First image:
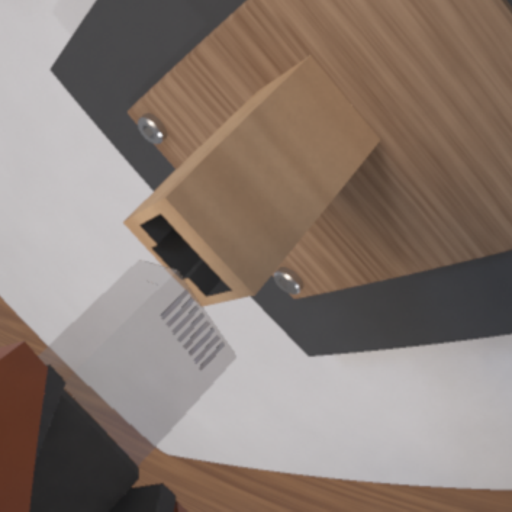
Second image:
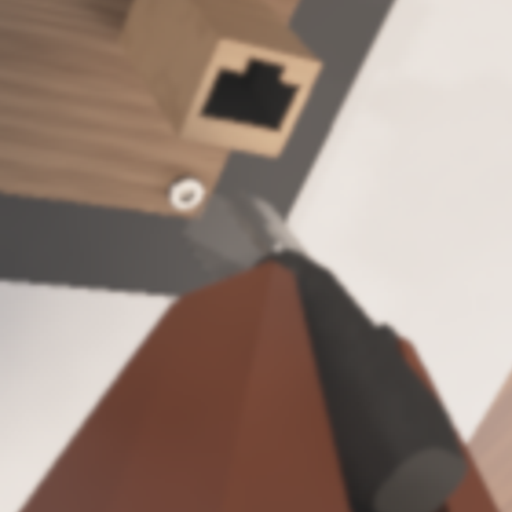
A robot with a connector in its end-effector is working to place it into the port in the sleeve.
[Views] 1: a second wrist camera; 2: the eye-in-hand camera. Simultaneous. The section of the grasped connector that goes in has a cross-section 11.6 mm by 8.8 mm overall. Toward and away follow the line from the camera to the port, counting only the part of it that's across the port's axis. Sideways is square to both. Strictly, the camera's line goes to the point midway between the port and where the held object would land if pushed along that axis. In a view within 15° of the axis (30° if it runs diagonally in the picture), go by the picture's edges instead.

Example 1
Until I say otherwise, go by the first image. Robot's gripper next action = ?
Swing the connector's tail end 2.8° to the right and 2.3° toward the viewer, pivoting on its tip. Turn it 19.9° anticlockwise, as seen from its tail end. Move the connector 3.9 mm to the left and 13.4 mm away from the viewer. Then push it straight in.
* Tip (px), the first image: (189, 307)
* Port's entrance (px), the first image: (184, 257)
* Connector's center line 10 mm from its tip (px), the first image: (118, 379)
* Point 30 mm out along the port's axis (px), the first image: (12, 445)
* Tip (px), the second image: (228, 229)
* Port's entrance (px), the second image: (250, 100)
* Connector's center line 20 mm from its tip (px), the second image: (298, 322)
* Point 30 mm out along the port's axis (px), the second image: (350, 233)
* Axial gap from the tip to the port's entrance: 9.3 mm
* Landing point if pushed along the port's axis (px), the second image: (204, 189)
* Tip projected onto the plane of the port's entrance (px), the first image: (244, 243)
